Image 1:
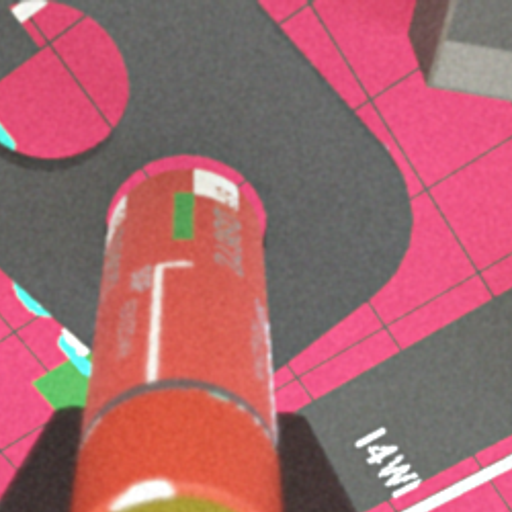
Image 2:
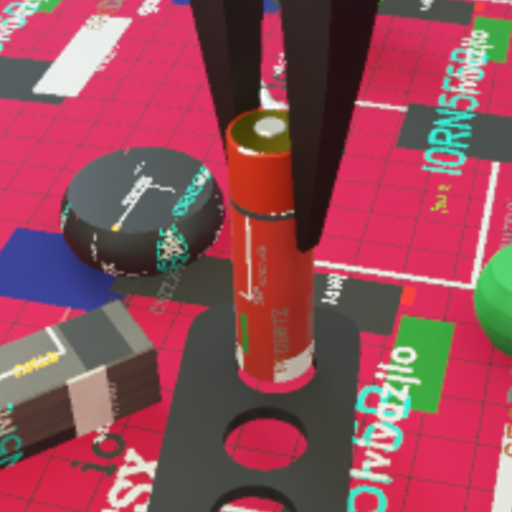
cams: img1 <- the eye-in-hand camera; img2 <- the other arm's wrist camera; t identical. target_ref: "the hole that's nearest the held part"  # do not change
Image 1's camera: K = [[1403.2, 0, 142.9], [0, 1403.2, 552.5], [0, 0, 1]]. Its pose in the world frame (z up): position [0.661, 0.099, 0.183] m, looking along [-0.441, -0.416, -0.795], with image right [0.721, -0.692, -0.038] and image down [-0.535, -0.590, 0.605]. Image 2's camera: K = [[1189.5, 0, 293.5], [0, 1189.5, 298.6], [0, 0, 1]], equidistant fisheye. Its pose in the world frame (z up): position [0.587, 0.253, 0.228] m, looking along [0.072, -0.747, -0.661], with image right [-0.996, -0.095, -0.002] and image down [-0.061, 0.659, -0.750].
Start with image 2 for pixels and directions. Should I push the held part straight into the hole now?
Yes. It's lined up and straight, so slide it straight in.
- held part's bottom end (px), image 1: (184, 241)
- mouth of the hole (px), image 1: (186, 233)
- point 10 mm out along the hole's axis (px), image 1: (184, 270)
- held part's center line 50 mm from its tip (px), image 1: (177, 475)
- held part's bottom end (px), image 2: (275, 356)
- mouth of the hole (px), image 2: (276, 364)
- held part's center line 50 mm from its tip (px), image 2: (271, 188)
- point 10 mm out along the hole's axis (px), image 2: (276, 334)
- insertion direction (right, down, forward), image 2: [0.00, 0.75, 0.66]
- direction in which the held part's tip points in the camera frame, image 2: [0.00, 0.75, 0.66]
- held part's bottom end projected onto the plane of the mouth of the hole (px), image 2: (275, 365)
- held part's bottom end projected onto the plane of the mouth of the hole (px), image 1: (185, 230)
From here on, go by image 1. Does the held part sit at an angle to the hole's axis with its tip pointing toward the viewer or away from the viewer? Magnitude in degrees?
0°
